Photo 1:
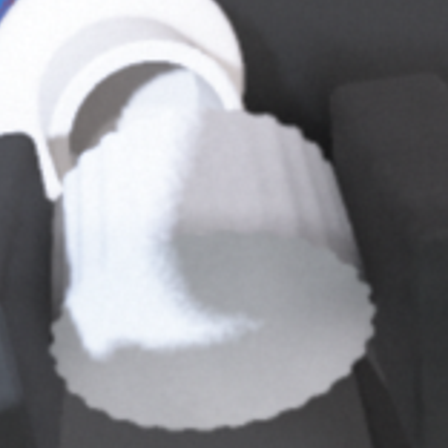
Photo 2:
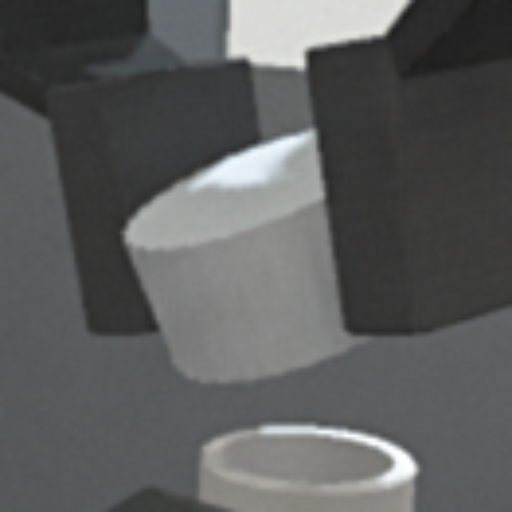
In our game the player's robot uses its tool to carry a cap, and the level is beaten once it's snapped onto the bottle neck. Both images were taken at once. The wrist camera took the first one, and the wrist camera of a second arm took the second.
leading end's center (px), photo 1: [196, 215]
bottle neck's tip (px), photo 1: [150, 139]
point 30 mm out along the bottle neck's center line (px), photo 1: [227, 255]
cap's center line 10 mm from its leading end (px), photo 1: [208, 297]
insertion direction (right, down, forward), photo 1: [-0.25, -0.26, 0.93]
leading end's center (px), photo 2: [304, 316]
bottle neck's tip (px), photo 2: [308, 456]
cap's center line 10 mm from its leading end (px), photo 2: [271, 227]
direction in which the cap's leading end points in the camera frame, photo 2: [0.35, 0.84, 0.42]
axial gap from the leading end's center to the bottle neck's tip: 15.8 mm
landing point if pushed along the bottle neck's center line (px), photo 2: [294, 463]
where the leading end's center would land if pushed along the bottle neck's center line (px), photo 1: [161, 160]

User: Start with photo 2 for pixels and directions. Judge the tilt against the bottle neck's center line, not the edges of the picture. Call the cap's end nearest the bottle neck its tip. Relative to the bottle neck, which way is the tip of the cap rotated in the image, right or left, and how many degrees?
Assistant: Right, 23 degrees

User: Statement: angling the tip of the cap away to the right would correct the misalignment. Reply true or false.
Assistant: false

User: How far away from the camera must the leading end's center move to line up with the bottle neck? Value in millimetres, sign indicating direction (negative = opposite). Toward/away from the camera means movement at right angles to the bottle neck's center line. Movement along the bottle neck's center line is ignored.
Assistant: 2.6

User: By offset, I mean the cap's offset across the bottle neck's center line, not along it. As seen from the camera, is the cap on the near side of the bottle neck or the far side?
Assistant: near

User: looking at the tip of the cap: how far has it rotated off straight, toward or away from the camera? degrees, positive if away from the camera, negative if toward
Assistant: +8°

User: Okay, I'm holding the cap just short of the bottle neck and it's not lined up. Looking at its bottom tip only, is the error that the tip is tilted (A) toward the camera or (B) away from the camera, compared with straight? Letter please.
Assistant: B

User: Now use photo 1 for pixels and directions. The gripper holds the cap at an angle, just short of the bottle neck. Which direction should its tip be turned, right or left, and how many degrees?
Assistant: Left, 8 degrees

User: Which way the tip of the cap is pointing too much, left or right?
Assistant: It points too much to the right.
